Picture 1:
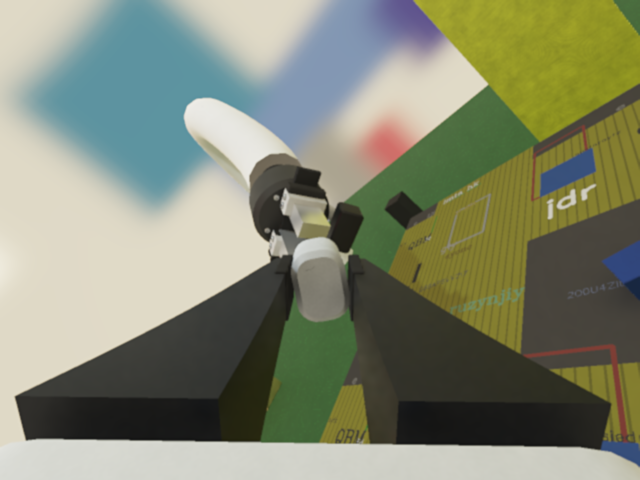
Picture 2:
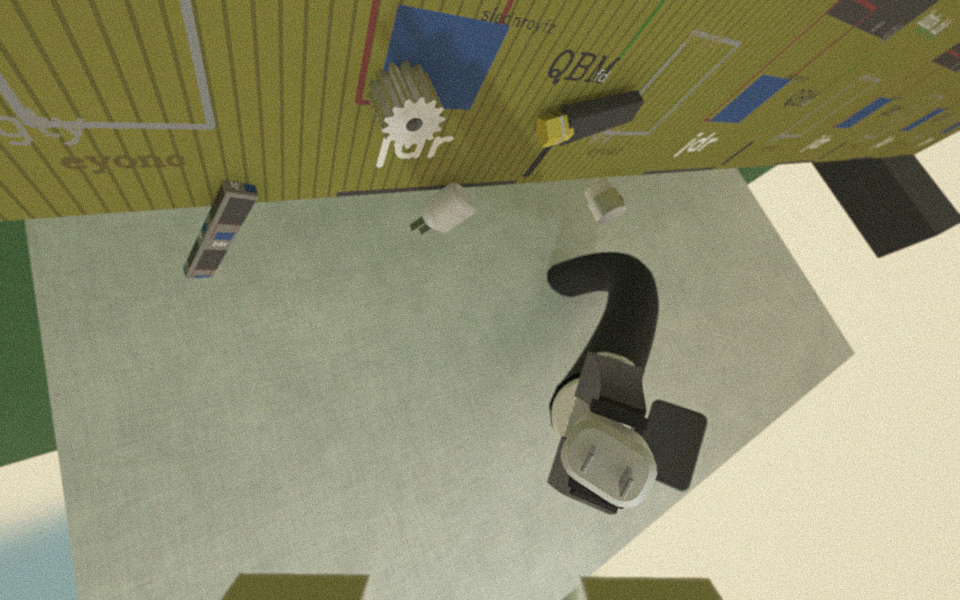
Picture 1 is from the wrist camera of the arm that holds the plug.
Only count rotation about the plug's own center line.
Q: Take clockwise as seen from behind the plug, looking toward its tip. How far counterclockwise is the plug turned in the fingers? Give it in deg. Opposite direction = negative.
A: 10
